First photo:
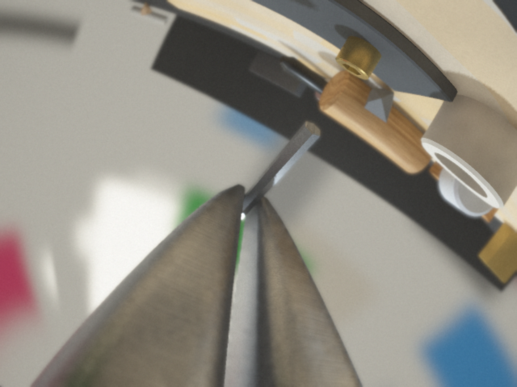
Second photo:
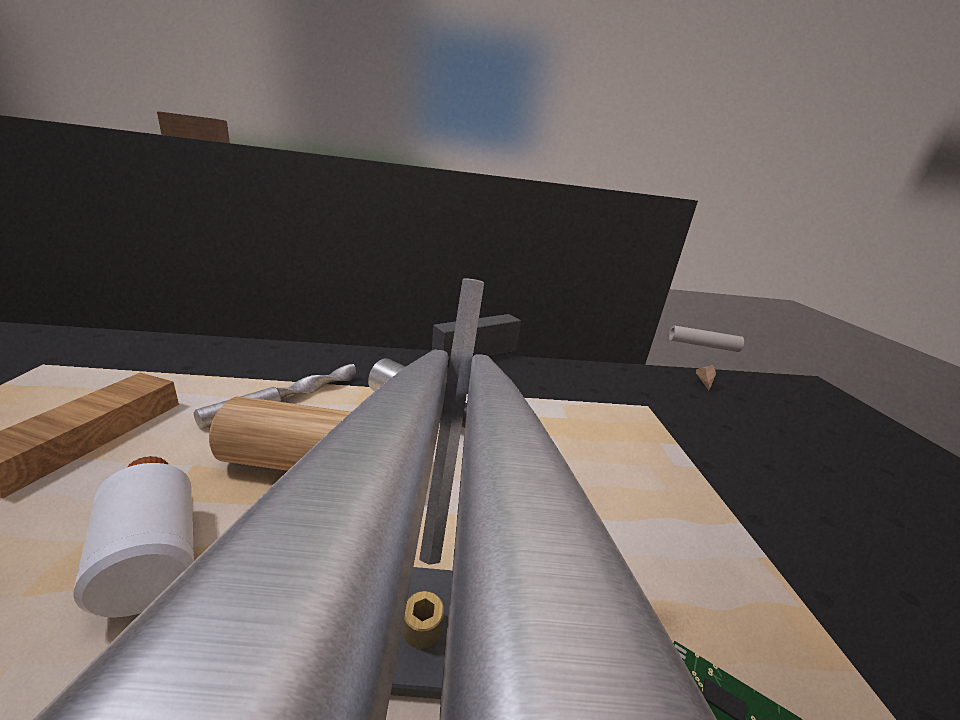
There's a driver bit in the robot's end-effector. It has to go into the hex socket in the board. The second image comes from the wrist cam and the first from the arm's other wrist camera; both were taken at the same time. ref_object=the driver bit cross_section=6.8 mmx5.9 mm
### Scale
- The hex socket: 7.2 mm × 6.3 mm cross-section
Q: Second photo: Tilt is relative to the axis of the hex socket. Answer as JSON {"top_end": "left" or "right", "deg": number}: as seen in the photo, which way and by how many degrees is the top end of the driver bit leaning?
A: {"top_end": "right", "deg": 4}

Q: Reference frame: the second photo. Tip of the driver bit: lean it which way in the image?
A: Right

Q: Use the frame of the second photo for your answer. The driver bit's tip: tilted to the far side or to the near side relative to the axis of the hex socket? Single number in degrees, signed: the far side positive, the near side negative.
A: -23

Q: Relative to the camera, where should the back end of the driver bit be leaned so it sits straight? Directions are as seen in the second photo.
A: Toward the camera
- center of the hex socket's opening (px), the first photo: (351, 69)
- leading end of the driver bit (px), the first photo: (313, 127)
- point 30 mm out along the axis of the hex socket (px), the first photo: (303, 146)
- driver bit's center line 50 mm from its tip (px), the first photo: (245, 204)
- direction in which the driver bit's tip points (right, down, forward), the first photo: [0.47, -0.52, -0.71]
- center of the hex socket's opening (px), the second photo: (423, 609)
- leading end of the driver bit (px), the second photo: (430, 559)
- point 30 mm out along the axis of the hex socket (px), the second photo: (429, 539)
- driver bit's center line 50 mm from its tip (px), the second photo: (457, 382)
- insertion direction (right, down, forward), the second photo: [-0.11, 0.90, 0.43]
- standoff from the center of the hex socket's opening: 23.2 mm
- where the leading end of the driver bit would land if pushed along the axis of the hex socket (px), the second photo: (425, 611)
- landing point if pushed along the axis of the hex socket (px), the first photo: (350, 68)
